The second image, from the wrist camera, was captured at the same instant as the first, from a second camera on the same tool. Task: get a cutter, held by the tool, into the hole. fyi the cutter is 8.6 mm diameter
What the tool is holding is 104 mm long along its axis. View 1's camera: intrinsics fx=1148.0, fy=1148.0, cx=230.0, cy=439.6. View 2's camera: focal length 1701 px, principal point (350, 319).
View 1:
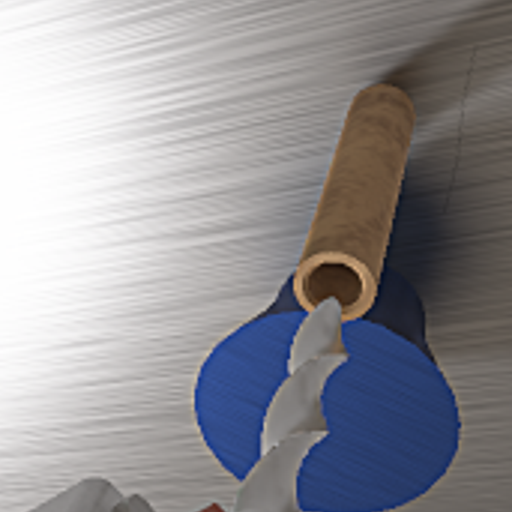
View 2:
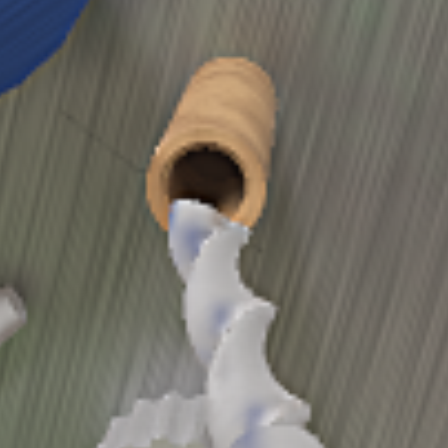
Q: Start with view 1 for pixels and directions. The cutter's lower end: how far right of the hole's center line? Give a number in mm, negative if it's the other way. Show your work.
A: Leading end at (329, 322), hole at (334, 287)
Gap along the axis ≈ 11.4 mm
Pushed straight in, it lands at (340, 281)
Its miss has a component of 4.5 px right
Scale that way ≈ 6.13 px/mm
Offset = 4.5 / 6.13 = 0.7 mm
Answer: 0.7
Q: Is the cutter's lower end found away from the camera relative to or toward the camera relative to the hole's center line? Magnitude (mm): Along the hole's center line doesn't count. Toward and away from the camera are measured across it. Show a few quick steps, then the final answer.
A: View 1: leading end at (329, 322), hole at (334, 287)
View 2: leading end at (205, 224), hole at (205, 188)
Let g be the gap along the axis, d the offset away from view 1's camera, and s the offset to the right in view 1
s ≈ 0.7 mm
In view 1 it looks 5.3 mm out along the axis: 0.58 g + 0.82 d = 5.3
In view 2 it looks 1.1 mm across the axis (right is positive): -0.9 d - 0.44 s = 1.1
Solving: g = 11.3 mm, d = -1.6 mm
Answer: Toward, 1.6 mm
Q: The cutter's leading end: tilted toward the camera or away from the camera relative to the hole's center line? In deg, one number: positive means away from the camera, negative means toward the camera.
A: 11
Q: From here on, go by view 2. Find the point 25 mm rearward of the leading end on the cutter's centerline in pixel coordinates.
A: (229, 311)
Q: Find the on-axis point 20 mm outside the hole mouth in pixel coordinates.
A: (194, 228)
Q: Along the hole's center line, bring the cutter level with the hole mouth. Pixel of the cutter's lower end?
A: (211, 201)
